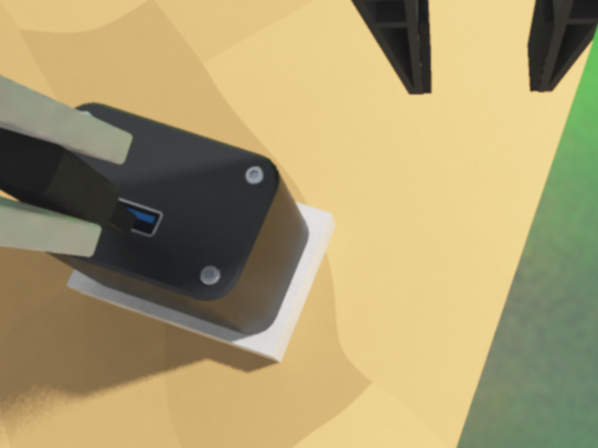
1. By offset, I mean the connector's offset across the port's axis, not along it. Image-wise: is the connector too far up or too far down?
Too far down

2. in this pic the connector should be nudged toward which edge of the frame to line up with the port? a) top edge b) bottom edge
a

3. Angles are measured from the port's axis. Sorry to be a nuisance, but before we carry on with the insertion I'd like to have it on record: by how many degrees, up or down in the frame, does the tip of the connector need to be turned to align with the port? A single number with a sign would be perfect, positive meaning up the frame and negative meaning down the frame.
-2.3°

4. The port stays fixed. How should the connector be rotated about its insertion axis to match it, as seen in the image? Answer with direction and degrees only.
clockwise 1.9 degrees

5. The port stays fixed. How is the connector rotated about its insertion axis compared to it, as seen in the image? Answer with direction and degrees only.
counterclockwise 1.9 degrees

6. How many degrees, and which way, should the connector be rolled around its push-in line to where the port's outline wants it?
1.9° clockwise.

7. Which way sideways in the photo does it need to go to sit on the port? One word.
right
